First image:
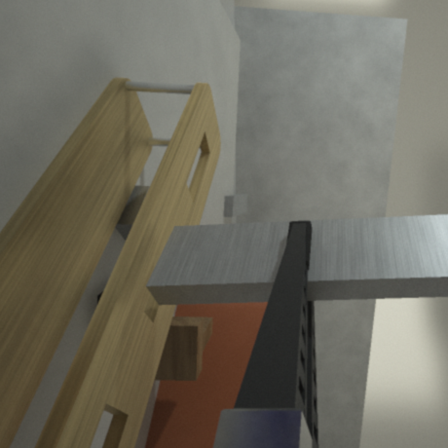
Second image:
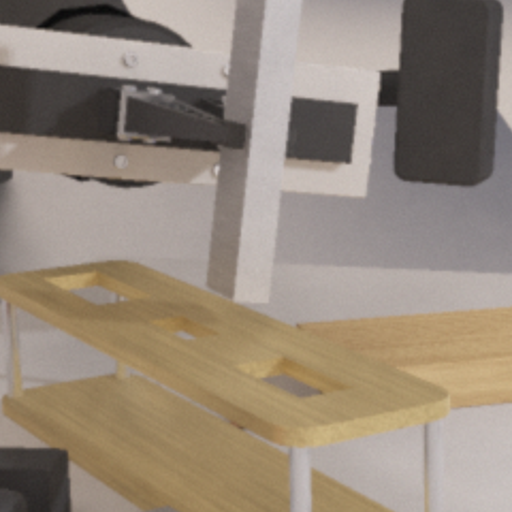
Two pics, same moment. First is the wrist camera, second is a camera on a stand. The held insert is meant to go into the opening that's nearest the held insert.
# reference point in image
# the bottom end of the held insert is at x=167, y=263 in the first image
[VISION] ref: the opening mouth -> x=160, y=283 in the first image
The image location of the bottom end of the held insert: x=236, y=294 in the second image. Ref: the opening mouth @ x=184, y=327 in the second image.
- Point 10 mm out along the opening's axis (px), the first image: x=187, y=284
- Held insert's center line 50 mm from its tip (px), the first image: x=312, y=258
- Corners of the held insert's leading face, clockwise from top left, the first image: x=174, y=226, x=184, y=245, x=158, y=305, x=145, y=286
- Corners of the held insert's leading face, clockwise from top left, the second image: x=205, y=286, x=239, y=288, x=268, y=303, x=233, y=301
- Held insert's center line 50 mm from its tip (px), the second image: x=254, y=124
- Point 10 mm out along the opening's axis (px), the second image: x=183, y=293
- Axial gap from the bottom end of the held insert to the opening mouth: 7.2 mm
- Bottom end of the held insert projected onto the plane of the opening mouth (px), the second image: x=237, y=318
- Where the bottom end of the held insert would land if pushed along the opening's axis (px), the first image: x=145, y=262
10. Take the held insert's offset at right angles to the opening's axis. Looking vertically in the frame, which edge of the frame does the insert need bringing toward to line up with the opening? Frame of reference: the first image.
The bottom edge
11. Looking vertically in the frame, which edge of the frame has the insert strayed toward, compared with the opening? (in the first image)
The top edge
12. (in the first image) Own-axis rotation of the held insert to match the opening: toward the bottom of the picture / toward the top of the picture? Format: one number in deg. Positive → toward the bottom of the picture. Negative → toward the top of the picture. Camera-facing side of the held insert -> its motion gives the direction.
+9
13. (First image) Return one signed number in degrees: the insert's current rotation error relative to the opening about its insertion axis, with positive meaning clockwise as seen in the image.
9
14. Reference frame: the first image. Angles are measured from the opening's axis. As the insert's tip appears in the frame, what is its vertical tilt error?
Tip tilted down
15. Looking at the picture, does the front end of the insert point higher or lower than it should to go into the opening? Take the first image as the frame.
lower
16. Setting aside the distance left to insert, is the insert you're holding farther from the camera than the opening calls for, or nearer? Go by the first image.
Nearer
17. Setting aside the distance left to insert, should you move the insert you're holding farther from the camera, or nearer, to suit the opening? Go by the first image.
Farther
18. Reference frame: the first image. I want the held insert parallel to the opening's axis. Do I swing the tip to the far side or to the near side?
Near side
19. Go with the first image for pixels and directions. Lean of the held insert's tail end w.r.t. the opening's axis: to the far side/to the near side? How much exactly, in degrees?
Near side, 8°
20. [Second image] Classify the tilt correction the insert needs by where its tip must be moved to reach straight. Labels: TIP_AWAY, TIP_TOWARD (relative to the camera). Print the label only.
TIP_AWAY
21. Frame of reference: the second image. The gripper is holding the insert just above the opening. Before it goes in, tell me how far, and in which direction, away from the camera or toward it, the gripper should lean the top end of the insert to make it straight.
4 degrees, toward the camera
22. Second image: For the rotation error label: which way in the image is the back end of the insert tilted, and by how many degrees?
Right, 8°
